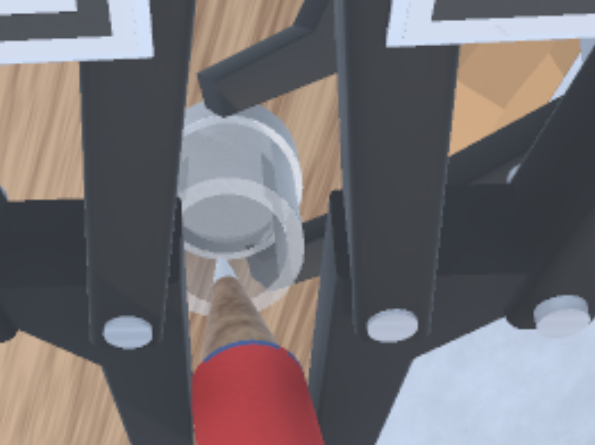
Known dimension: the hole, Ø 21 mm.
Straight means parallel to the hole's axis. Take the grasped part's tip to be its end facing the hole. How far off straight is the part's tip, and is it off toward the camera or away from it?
3°, toward the camera

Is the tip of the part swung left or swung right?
It's swung left.

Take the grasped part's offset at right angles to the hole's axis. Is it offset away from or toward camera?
Toward

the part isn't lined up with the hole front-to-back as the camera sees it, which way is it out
forward, toward the camera

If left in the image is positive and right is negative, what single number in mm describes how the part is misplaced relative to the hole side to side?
+1 mm

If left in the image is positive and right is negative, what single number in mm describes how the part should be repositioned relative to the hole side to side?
-1 mm

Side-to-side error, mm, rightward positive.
-1 mm
